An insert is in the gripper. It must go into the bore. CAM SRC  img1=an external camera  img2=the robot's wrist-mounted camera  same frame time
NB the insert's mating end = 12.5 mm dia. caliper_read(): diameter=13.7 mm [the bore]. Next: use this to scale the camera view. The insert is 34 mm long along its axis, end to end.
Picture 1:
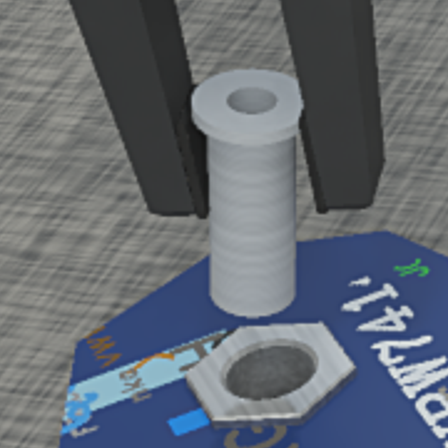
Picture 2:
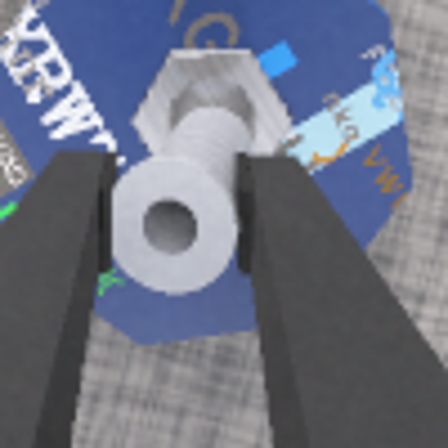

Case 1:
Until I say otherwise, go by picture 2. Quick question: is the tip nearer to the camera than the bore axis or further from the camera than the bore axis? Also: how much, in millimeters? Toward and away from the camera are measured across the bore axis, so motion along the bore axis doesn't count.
Nearer, 0.4 mm

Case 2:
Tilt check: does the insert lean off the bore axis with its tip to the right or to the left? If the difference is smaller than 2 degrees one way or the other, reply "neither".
Right
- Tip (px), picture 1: [253, 291]
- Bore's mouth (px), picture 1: [269, 369]
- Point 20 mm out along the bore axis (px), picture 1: [244, 262]
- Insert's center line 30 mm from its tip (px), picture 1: [252, 122]
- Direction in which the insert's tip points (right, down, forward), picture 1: [-0.07, 0.81, 0.58]
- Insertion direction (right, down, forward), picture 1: [0.11, 0.82, 0.57]
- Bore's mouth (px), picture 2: [212, 121]
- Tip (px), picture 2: [212, 146]
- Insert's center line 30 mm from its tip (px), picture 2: [175, 216]
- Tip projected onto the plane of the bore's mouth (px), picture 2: [210, 119]
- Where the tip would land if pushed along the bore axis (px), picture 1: [271, 370]

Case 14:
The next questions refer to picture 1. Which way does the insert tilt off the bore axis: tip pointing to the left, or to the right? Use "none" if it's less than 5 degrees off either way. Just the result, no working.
Left

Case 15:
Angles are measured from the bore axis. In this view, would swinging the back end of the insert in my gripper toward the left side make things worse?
No
